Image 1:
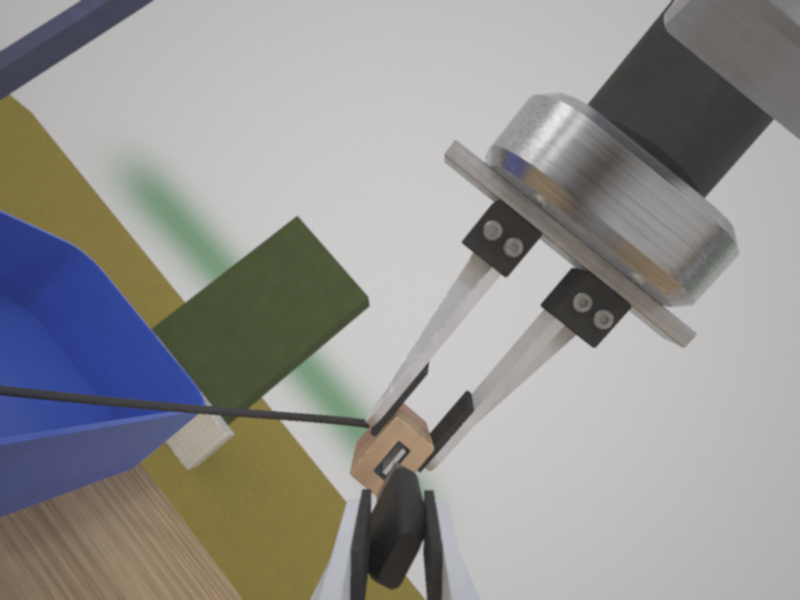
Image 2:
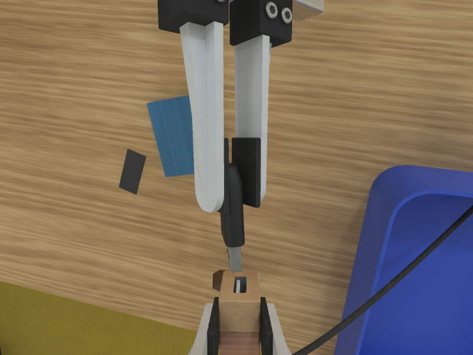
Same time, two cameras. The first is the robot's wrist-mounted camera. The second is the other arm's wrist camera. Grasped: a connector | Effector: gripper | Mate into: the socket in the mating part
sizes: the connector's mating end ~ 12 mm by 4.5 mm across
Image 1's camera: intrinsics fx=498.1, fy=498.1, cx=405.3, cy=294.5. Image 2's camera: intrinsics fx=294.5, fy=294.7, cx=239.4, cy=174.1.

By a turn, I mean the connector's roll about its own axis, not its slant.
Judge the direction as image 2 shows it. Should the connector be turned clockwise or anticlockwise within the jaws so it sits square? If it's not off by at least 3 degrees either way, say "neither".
Anticlockwise
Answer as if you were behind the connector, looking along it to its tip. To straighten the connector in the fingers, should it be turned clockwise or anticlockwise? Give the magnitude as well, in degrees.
27 degrees anticlockwise
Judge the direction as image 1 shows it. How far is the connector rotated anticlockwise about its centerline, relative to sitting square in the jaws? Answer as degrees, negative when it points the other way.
-27
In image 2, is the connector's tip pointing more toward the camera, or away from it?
Away
